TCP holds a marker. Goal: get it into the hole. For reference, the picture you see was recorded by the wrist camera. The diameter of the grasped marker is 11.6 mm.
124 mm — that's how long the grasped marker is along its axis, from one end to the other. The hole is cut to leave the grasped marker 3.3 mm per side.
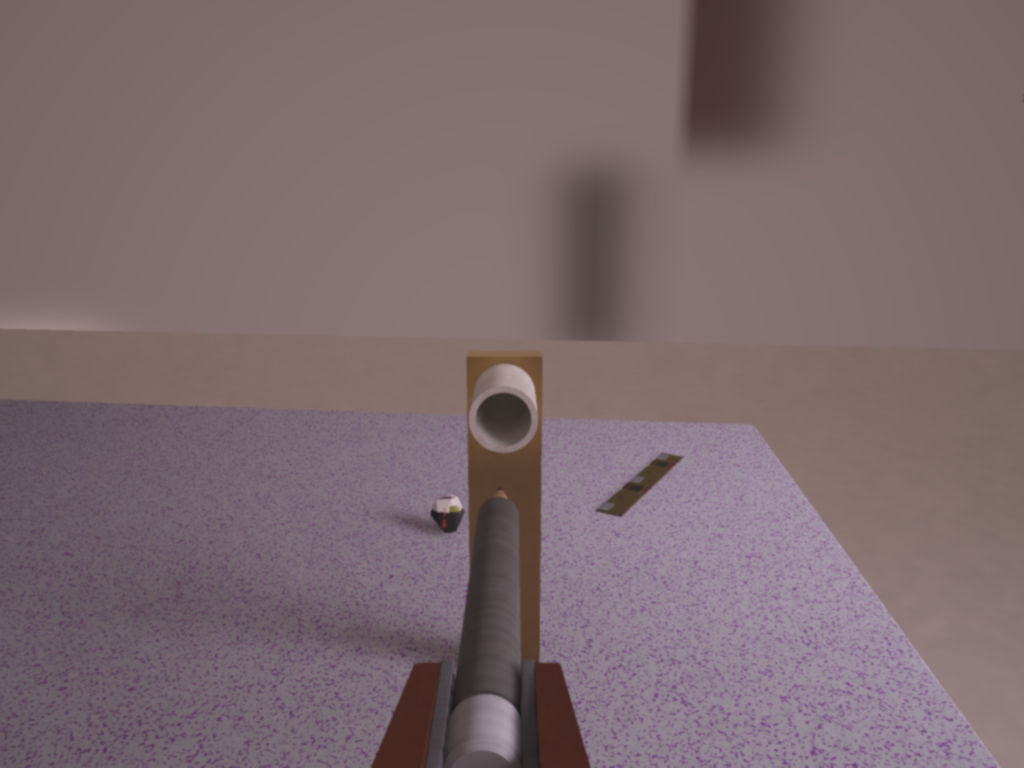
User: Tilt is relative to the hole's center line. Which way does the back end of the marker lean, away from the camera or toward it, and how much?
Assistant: Toward the camera, 2.3 degrees.

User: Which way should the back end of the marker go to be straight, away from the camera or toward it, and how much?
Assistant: Away from the camera, 2.3 degrees.

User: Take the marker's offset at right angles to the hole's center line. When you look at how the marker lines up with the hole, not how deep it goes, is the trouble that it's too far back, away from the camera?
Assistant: Yes
